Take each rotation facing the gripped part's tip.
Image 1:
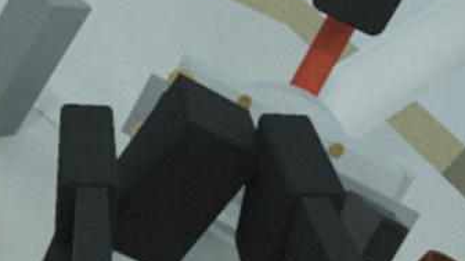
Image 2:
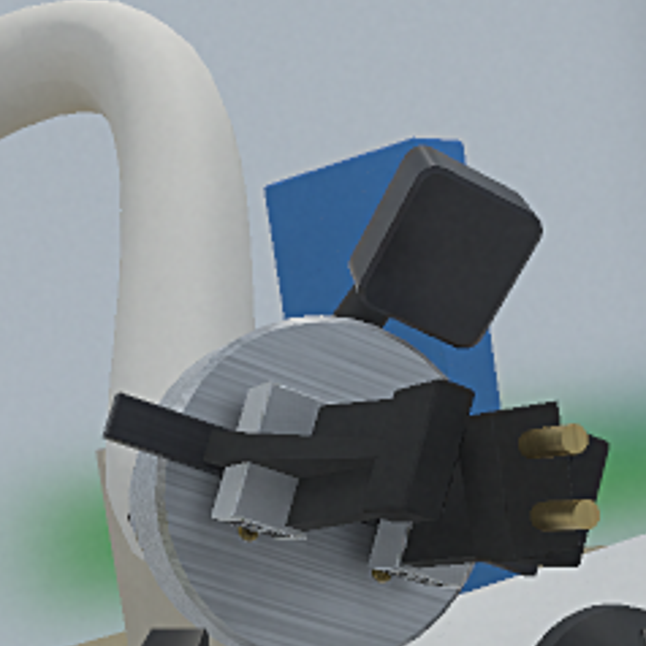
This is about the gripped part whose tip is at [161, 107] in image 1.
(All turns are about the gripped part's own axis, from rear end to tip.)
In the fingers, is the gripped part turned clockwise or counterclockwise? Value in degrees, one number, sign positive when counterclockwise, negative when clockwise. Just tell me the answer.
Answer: 27
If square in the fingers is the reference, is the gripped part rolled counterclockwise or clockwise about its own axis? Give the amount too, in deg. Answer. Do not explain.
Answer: Counterclockwise, 27°
